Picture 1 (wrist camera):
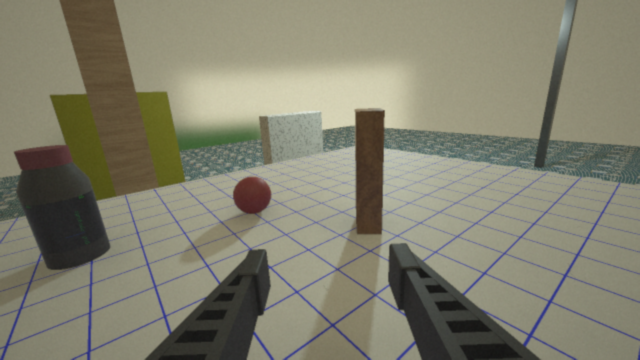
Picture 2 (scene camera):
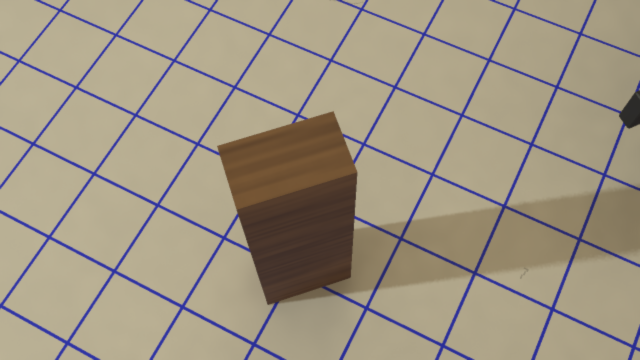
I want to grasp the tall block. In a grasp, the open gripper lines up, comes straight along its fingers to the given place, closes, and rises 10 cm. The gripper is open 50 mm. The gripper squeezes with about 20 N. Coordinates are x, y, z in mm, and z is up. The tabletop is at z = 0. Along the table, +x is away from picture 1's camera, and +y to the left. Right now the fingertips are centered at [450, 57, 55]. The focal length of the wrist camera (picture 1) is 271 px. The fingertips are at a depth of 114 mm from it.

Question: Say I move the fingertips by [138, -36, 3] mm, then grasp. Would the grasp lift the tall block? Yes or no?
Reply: Yes

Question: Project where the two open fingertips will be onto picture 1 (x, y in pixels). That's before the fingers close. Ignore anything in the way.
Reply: [335, 169] and [391, 167]

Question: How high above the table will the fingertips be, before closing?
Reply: 58 mm

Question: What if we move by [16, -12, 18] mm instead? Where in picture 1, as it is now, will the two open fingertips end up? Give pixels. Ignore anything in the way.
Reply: [296, 211] and [407, 206]

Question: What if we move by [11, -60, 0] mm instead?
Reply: [404, 248] and [515, 243]
